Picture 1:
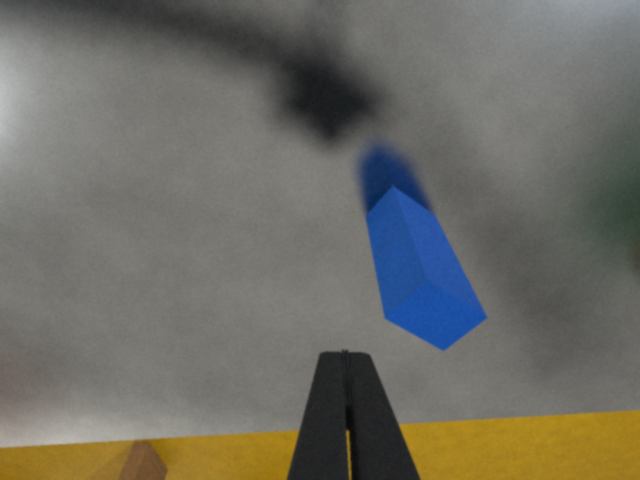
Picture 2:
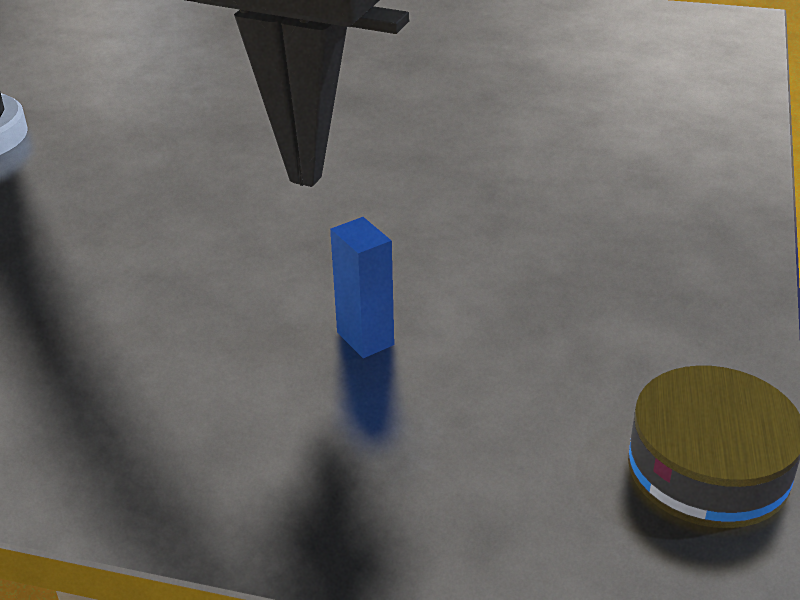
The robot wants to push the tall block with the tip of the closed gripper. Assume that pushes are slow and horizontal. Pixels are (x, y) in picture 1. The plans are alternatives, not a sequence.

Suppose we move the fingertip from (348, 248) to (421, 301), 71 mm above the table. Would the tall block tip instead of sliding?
Yes.

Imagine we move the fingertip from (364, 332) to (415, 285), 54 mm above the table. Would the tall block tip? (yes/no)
yes
